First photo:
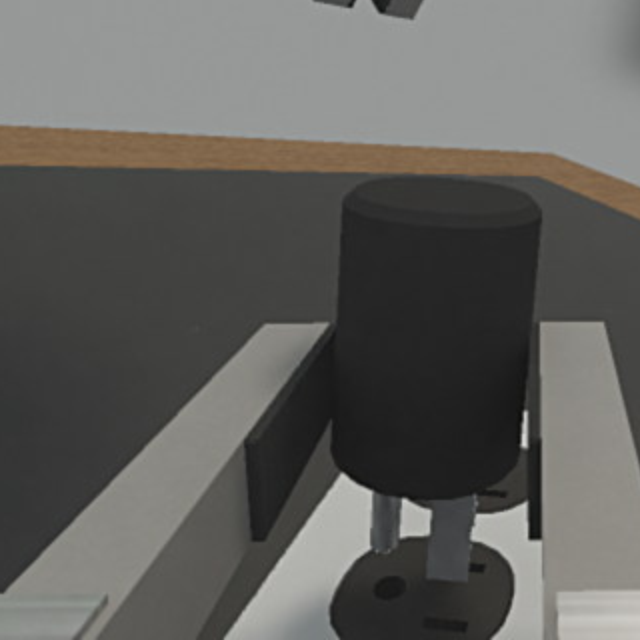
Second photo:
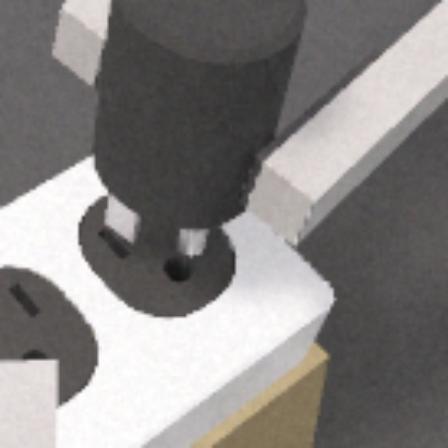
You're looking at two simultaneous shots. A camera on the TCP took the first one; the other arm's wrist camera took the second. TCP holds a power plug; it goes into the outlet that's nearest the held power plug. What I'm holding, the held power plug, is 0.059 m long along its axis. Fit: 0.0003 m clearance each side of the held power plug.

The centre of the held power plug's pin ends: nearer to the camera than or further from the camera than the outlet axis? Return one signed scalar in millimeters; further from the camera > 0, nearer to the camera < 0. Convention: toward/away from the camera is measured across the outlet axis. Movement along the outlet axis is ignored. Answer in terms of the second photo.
-0.7

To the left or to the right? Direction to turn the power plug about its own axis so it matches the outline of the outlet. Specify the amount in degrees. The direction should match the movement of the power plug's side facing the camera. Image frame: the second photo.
8 deg left

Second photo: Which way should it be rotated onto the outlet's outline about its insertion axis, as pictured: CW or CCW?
CW

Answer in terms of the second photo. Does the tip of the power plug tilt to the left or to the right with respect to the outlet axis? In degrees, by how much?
5 deg right

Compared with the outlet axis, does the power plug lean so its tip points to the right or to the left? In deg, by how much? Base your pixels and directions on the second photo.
5 deg right

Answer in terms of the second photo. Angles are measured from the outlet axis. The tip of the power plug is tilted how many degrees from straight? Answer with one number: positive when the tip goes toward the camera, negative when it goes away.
+3°

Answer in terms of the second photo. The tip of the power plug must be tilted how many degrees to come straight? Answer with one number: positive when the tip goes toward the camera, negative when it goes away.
-3°

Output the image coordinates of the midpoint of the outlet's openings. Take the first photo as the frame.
(424, 591)

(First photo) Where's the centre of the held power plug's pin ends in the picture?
(420, 547)

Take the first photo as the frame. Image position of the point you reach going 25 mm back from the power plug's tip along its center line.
(430, 403)

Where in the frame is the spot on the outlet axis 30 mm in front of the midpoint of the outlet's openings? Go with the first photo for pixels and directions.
(419, 418)

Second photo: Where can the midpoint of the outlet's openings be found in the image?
(157, 246)

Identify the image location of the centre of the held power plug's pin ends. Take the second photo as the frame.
(164, 228)

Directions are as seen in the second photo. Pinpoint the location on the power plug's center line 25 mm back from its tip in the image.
(182, 136)

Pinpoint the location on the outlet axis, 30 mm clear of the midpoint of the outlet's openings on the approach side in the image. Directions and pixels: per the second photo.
(189, 149)

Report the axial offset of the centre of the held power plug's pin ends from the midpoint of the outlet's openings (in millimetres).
7.4

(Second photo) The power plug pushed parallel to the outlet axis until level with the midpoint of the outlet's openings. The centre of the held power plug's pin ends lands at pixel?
(157, 250)

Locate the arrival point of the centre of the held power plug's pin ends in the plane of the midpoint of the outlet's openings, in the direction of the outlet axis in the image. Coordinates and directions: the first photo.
(421, 588)
